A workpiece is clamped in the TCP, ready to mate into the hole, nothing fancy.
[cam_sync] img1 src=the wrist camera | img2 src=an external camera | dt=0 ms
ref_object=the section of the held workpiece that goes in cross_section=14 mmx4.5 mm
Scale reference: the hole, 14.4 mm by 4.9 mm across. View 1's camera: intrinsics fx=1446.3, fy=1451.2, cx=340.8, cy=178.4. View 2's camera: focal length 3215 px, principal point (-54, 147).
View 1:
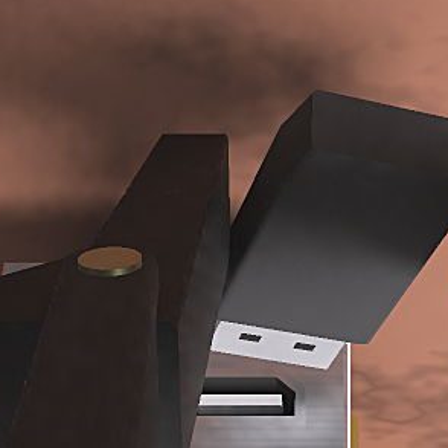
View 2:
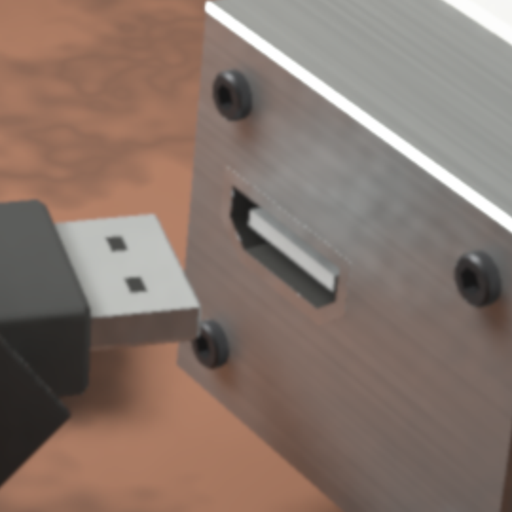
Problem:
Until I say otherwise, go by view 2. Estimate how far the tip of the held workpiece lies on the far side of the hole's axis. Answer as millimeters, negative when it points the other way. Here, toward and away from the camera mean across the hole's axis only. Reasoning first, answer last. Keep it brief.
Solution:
View 2: tip at (177, 283), hole at (282, 252)
View 1: tip at (266, 342), hole at (232, 396)
Let g be the gap along the axis, d the offset away from view 2's camera, and s the offset downward in view 2
s ≈ 0.1 mm
In view 2 it looks 8.6 mm out along the axis: 0.85 g + 0.53 d = 8.6
In view 1 it looks 4.6 mm across the axis (right is positive): 0.89 d - 0.46 s = 4.6
Solving: g = 6.9 mm, d = 5.2 mm
Final answer: 5.2
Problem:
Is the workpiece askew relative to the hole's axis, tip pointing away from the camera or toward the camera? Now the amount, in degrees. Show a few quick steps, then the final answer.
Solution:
If it were straight, the workpiece would be seen about 60° from end-on
It's seen about 76° from end-on
Its back end leans 76 - 60 = 16° away from the camera, so its tip points toward the camera
Final answer: toward, 16 deg
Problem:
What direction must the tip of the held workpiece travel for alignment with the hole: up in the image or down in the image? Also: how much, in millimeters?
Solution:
up, 0.1 mm
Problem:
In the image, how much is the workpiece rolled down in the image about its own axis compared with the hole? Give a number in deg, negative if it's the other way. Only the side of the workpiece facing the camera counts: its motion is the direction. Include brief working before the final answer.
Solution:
Across its tip, its midline runs from (176, 307) to (179, 259)
Matched to the hole, that would run from (176, 307) to (179, 259)
So it's rolled about 0°
Final answer: 0
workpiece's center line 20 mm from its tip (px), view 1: (323, 248)
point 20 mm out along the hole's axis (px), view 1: (220, 309)
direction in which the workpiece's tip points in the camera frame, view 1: [-0.33, 0.56, 0.76]
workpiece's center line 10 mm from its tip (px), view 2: (53, 295)
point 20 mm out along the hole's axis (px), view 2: (65, 313)
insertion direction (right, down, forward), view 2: [0.86, -0.22, 0.45]
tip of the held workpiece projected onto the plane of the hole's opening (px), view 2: (249, 263)
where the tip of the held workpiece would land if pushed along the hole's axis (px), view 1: (269, 371)
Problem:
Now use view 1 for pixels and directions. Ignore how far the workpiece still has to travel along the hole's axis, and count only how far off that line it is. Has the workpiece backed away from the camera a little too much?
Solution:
Yes
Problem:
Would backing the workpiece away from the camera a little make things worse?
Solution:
Yes
